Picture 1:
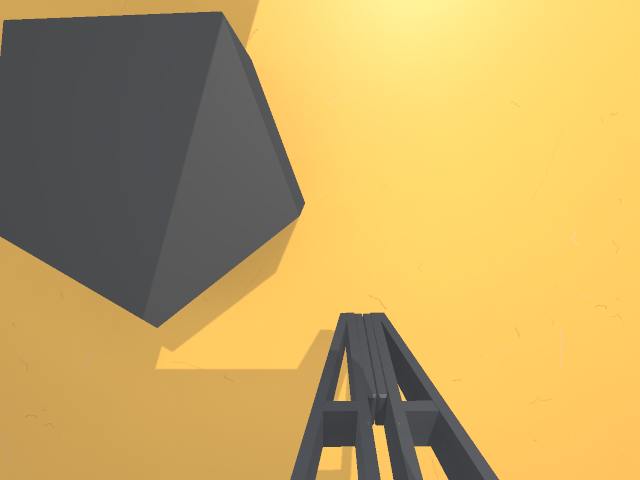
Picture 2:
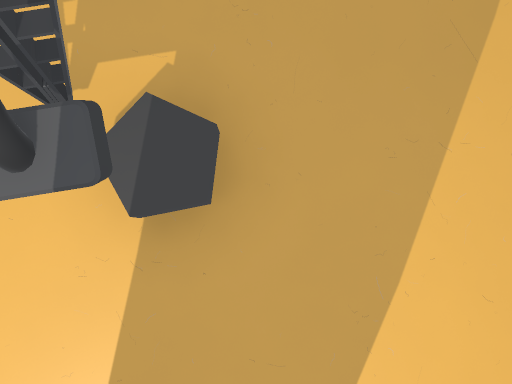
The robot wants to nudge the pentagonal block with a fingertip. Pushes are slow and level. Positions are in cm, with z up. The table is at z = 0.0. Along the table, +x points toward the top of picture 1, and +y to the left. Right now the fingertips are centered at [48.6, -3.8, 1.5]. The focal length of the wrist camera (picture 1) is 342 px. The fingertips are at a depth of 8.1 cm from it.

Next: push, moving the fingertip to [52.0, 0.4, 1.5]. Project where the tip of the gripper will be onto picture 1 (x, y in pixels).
[171, 178]

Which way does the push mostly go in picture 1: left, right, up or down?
left

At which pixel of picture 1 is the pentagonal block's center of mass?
[165, 169]

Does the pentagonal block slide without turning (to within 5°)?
Yes.

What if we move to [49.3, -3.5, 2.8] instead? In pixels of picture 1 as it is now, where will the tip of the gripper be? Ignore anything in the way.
[358, 323]

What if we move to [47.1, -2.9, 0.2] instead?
[324, 355]
